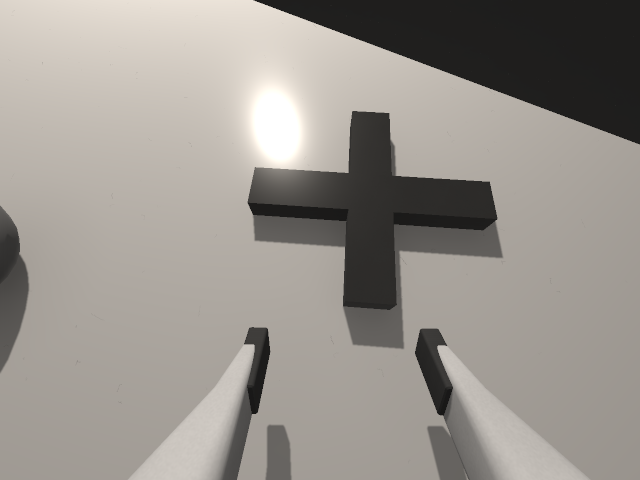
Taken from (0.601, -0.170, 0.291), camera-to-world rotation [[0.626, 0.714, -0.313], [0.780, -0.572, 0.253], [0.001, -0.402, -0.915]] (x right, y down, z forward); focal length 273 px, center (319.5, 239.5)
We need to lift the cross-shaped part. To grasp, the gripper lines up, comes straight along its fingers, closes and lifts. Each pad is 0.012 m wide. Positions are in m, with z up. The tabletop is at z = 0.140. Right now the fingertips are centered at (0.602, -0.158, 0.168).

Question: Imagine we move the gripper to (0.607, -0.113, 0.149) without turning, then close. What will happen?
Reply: A finger hits the cross-shaped part on the way in.

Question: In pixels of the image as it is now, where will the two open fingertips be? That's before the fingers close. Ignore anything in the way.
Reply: (351, 294) and (472, 295)
